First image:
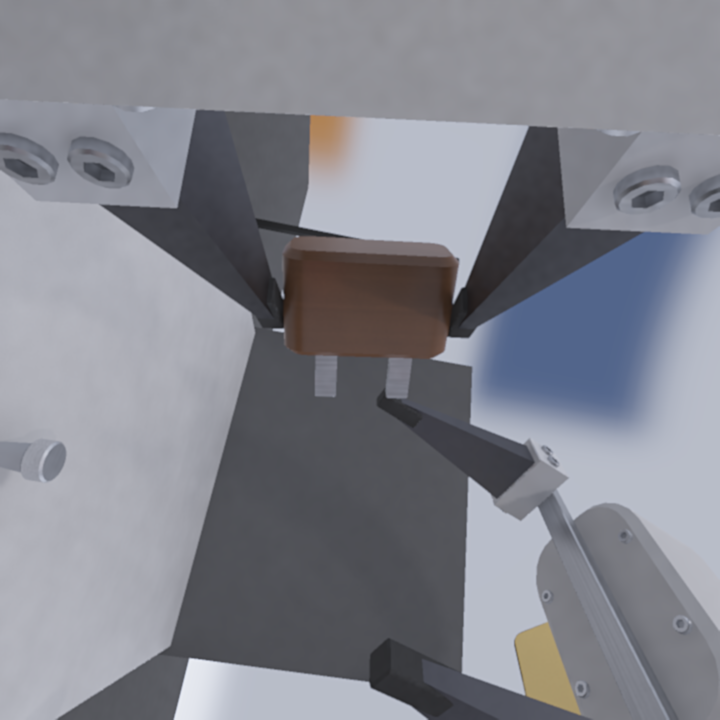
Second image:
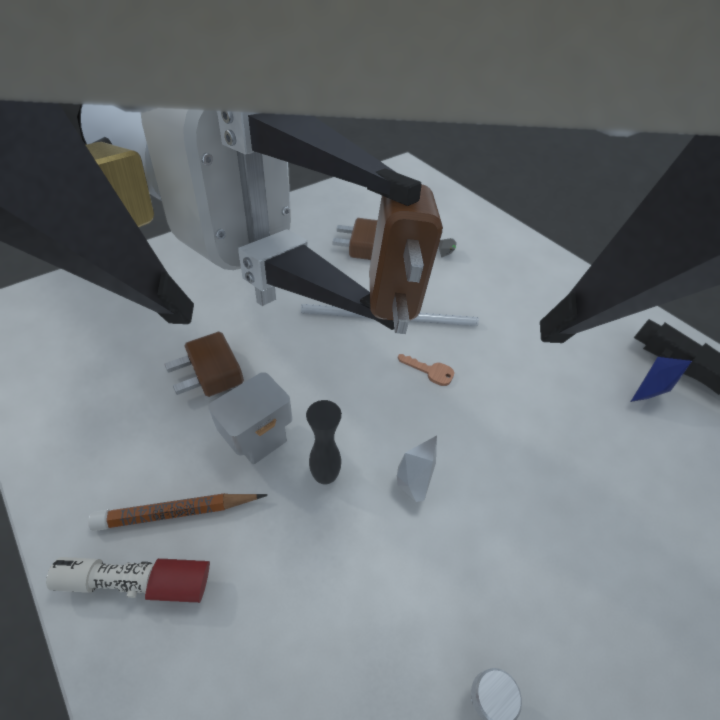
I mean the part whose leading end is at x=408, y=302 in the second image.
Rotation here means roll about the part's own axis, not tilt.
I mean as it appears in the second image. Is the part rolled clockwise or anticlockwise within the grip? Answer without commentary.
Clockwise
